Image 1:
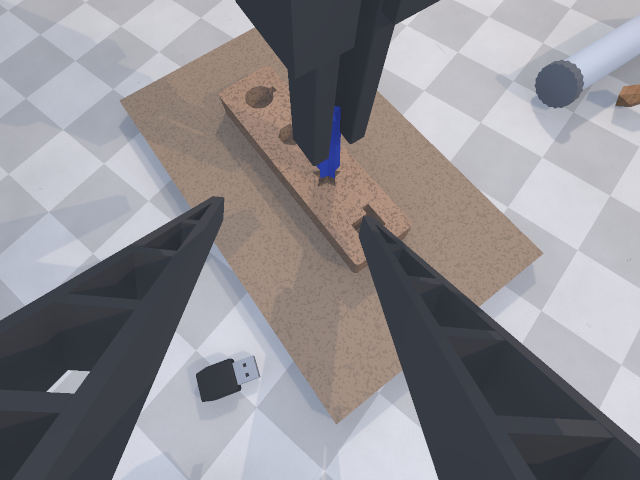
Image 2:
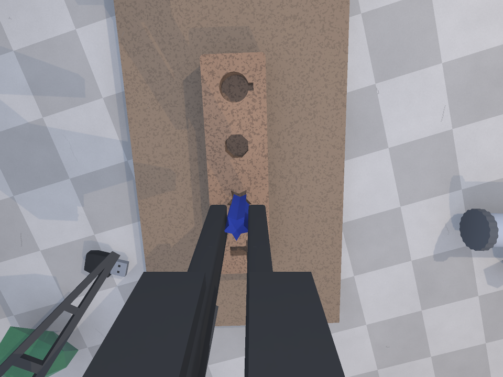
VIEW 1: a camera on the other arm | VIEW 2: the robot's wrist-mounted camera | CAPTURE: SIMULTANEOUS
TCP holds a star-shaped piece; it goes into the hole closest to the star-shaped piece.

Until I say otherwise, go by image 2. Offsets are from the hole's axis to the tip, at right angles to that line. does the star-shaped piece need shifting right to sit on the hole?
no
